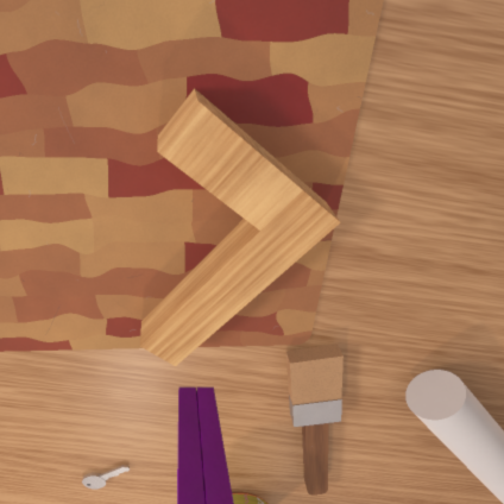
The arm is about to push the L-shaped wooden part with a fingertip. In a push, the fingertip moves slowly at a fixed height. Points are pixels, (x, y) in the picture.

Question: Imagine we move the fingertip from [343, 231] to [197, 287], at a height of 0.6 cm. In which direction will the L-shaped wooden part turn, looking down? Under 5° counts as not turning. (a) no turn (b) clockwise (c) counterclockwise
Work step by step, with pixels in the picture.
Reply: In the picture, it goes mostly left.
The center of mass is at [227, 243]. Projected to the push's height, it's at [226, 238].
The push's line passes below the center of mass.
Pushing left, below the center of mass, turns it clockwise.
Answer: b
